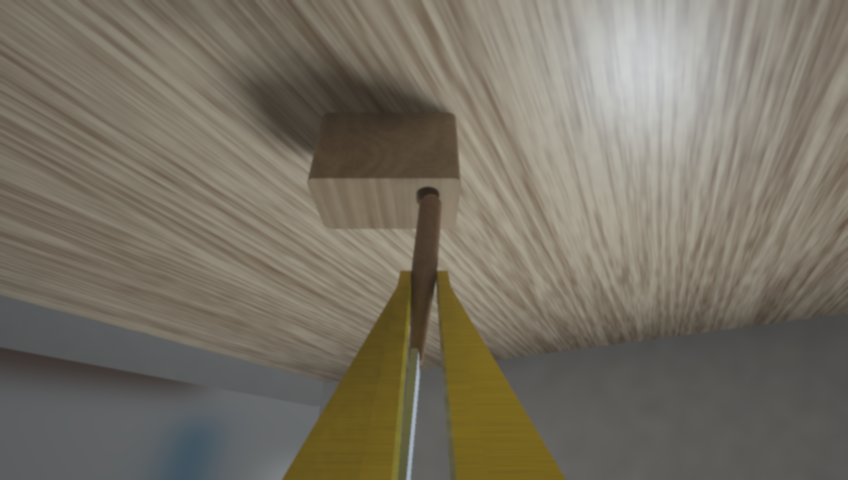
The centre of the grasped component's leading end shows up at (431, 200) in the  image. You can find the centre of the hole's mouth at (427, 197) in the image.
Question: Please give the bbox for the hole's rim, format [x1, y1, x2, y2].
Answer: [415, 186, 439, 206]
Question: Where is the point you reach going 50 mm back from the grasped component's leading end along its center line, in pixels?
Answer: (422, 296)
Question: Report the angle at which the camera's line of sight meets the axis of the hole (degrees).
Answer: 50 degrees
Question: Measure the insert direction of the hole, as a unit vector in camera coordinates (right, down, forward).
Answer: [0.00, -0.84, 0.54]
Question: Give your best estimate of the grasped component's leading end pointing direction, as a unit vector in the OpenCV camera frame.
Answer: [0.08, -0.81, 0.58]
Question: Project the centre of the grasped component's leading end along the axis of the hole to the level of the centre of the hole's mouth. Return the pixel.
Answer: (431, 181)
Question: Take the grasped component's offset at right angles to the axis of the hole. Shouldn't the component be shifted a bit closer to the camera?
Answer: No
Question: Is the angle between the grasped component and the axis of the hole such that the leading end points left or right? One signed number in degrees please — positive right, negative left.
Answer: 5
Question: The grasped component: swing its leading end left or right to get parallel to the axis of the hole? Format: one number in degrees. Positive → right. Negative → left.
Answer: -5
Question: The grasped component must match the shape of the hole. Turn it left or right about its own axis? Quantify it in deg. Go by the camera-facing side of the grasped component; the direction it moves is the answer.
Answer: 0 degrees
